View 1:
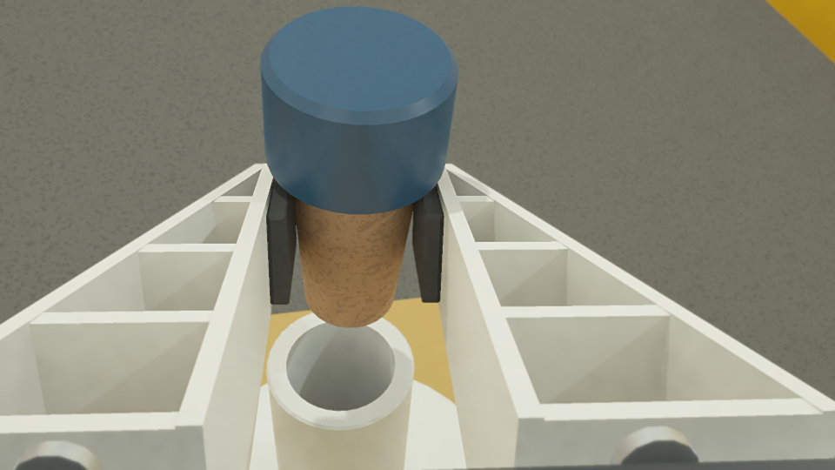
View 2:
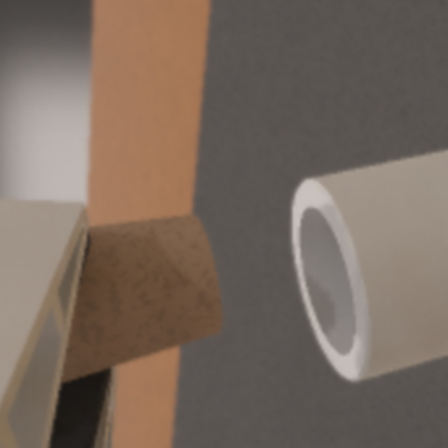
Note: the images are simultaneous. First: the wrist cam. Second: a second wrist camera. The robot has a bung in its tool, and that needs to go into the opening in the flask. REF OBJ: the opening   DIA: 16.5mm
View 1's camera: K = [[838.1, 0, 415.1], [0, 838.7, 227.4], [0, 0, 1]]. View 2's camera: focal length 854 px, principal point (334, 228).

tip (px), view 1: (349, 292)
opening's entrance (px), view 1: (340, 363)
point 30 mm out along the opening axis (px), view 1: (340, 225)
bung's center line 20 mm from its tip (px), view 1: (354, 191)
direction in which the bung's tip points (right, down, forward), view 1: [-0.09, 0.70, 0.71]
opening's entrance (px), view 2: (325, 281)
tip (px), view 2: (205, 273)
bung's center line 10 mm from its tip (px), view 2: (109, 294)
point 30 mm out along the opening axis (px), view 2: (38, 352)
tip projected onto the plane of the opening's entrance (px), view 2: (313, 248)
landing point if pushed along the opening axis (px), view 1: (349, 343)

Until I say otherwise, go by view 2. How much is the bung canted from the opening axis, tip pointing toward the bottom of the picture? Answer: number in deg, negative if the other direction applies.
+1

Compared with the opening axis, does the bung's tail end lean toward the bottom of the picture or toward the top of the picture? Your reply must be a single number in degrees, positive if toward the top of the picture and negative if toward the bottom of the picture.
+1

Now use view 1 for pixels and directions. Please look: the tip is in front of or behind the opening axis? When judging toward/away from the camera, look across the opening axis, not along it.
behind

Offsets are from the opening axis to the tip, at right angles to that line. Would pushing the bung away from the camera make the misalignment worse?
Yes

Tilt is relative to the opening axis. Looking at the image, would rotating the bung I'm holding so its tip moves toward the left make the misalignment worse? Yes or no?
Yes

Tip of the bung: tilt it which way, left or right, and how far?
2° to the right

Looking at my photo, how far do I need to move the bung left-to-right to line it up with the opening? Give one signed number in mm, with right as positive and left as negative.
-1.3 mm

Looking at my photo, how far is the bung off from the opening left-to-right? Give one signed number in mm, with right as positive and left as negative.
+1.3 mm
